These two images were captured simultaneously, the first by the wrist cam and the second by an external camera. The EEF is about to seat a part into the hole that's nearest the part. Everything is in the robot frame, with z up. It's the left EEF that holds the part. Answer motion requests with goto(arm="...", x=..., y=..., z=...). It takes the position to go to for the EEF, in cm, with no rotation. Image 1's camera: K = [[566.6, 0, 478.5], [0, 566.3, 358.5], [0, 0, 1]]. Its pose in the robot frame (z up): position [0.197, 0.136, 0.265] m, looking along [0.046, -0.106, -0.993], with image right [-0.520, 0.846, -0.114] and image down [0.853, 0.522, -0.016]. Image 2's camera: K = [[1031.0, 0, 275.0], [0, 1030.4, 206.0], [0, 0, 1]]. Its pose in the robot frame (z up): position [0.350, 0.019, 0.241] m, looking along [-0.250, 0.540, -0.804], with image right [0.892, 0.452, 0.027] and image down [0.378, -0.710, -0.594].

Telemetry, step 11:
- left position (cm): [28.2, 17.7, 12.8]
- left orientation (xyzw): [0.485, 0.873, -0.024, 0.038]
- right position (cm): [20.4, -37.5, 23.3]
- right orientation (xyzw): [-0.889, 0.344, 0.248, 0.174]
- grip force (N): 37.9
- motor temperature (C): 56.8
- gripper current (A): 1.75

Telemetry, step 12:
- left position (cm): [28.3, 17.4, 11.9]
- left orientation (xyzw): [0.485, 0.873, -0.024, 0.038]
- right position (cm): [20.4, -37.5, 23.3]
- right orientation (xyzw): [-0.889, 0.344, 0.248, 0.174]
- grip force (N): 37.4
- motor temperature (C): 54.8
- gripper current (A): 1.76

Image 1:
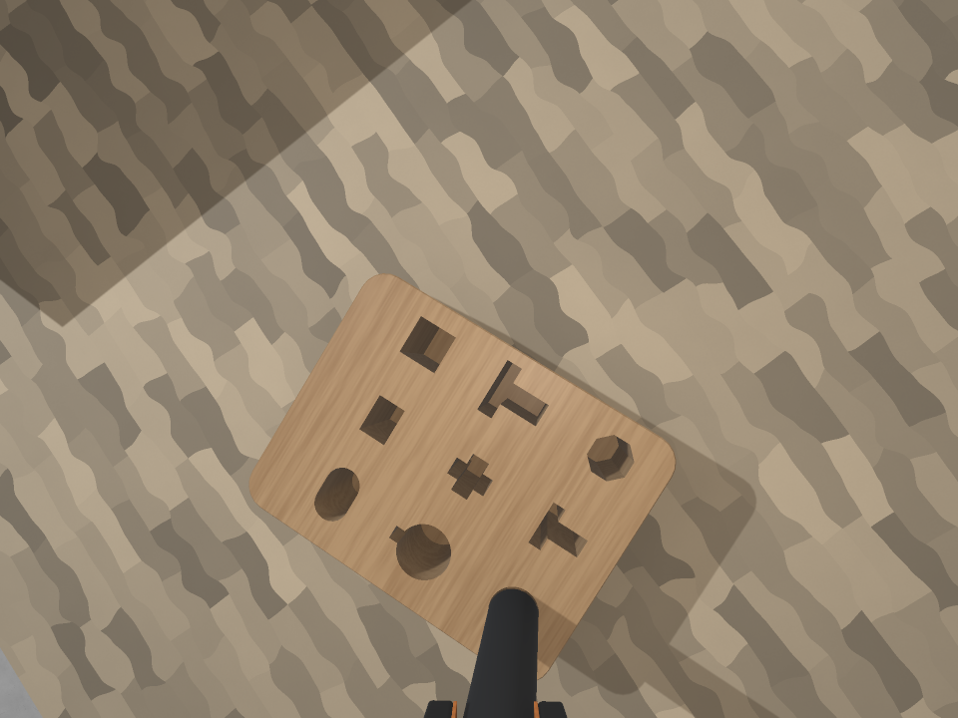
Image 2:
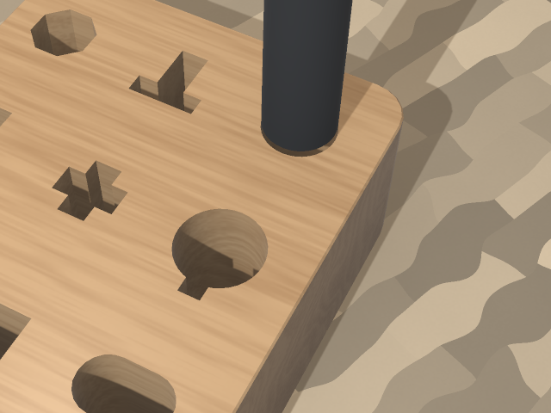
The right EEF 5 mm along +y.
goto(arm="right", x=20.4, y=-37.0, z=23.3)
